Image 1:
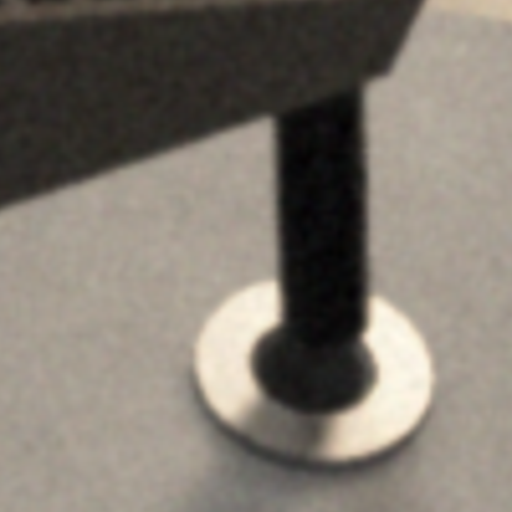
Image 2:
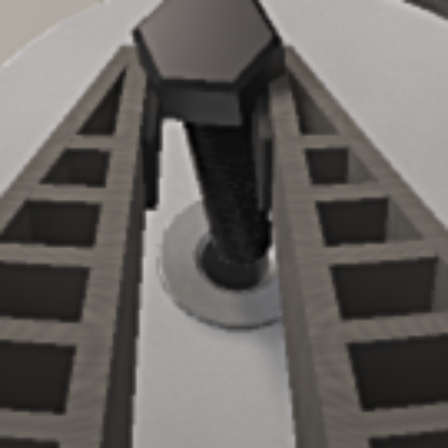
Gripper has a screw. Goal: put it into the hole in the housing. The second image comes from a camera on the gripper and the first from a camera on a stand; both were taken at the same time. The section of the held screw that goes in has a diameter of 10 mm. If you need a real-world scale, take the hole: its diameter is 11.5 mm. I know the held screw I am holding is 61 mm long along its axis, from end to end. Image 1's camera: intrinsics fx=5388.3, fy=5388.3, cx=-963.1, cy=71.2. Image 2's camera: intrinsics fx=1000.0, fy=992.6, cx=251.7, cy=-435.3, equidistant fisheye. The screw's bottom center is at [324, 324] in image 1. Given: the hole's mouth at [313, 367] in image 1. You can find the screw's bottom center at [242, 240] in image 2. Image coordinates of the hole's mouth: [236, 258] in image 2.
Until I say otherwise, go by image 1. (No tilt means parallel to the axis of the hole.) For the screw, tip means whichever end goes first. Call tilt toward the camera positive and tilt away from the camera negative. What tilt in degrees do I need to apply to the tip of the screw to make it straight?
-9°

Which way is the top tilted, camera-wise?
Away from the camera.

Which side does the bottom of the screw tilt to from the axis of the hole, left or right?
right

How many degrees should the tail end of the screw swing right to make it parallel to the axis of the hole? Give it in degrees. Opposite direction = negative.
9
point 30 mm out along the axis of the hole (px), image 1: [347, 188]
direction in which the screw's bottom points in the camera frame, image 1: [0.16, 0.79, 0.59]
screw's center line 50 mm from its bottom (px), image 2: [214, 81]
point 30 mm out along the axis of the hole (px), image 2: [267, 182]
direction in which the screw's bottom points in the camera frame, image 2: [0.06, 0.89, 0.45]
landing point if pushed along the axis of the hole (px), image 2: [236, 256]
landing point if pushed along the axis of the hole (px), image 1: [316, 365]

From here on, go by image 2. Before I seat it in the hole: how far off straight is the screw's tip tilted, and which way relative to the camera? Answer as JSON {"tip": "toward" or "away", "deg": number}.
{"tip": "away", "deg": 4}

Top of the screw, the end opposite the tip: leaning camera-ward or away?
Camera-ward
